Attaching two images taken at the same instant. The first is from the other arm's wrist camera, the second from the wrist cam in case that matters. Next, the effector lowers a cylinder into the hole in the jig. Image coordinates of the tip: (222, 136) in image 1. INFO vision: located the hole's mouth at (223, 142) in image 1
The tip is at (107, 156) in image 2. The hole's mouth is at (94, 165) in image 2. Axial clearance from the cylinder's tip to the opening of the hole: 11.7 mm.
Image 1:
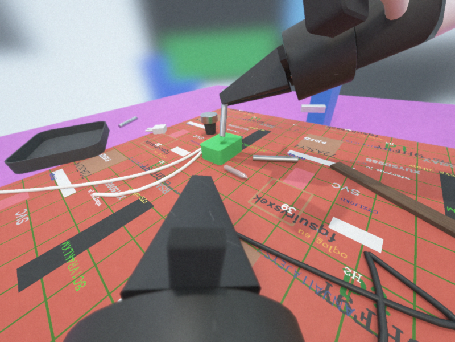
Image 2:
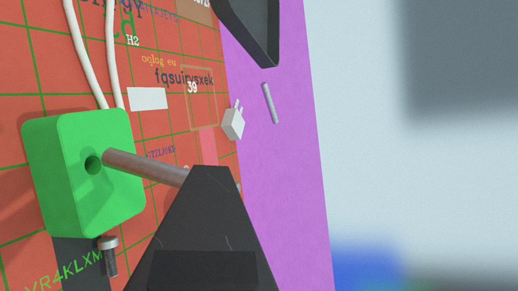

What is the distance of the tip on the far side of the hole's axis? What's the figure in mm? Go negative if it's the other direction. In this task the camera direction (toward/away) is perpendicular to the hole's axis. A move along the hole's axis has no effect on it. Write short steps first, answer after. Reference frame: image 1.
Image 1: tip at (222, 136), hole at (223, 142)
Image 2: tip at (107, 156), hole at (94, 165)
Let g be the gap along the axis, d the offset away from image 1's camera, and s the offset to the right in image 1
s ≈ -1.3 mm
In image 1 it looks 8.7 mm out along the axis: 0.91 g + 0.43 d = 8.7
In image 2 it looks -3.6 mm across the axis (down is positive): 0.6 d + 0.8 s = -3.6
Solving: g = 11.6 mm, d = -4.3 mm
Answer: -4.3

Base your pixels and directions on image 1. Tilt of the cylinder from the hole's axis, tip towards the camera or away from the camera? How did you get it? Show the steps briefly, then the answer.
If it were straight, the cylinder would be seen about 67° from end-on
It's seen about 86° from end-on
Its tail end leans 86 - 67 = 19° away from the camera, so its tip points towards the camera
Answer: Towards
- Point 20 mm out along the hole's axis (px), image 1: (222, 130)
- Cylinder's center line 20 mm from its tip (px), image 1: (223, 123)
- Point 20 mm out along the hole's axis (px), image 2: (125, 162)
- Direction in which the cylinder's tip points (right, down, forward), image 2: [-0.95, -0.24, 0.21]
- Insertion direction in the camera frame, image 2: [-0.92, 0.08, 0.38]
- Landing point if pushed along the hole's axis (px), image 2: (89, 158)
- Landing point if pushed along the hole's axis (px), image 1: (222, 143)

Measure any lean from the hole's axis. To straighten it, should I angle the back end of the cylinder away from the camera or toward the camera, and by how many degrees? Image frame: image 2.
Toward the camera, 10 degrees

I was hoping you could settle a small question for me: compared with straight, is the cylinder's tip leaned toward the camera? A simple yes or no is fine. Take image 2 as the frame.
Yes
